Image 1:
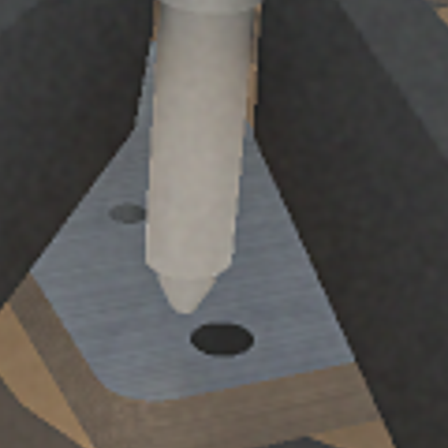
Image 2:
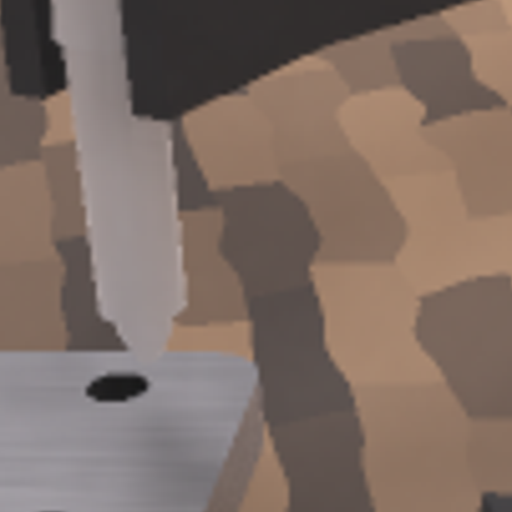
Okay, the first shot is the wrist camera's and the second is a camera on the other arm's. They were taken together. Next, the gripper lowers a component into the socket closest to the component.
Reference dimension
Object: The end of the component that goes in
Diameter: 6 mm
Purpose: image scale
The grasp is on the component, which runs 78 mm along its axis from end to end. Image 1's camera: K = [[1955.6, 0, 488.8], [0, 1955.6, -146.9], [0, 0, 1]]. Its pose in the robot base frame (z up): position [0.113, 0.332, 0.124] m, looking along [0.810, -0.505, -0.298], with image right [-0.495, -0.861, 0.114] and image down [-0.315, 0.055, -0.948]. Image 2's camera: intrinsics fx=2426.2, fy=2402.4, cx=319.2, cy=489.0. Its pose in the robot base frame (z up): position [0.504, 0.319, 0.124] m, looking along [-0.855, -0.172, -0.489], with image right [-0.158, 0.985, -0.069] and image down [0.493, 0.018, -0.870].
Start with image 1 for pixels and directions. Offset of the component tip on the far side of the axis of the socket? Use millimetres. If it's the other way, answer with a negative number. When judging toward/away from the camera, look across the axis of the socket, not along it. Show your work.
Image 1: leading end at x=184, y=306, socket at x=222, y=339
Image 2: leading end at x=148, y=358, socket at x=117, y=387
Let g be the gap along the axis, d the offset away from image 1's camera, and s the offset to the right in image 1
s ≈ -4.2 mm
In image 1 it looks 3.1 mm out along the axis: 0.85 g + 0.53 d + 0.01 s = 3.1
In image 2 it looks 2.7 mm out along the axis: 0.9 g - 0.34 d + 0.29 s = 2.7
Solving: g = 4.1 mm, d = -0.7 mm
Answer: -0.7
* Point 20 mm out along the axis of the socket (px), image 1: x=236, y=172
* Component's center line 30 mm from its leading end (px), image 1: x=204, y=47
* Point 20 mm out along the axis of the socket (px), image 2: x=95, y=215
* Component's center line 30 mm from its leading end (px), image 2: x=117, y=89
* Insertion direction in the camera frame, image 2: [0.07, 0.87, 0.49]
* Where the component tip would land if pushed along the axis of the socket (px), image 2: x=152, y=392
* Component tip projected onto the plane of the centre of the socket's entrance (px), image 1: x=181, y=340

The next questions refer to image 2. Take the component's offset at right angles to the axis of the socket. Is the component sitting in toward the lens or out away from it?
in

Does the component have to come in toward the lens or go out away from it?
out
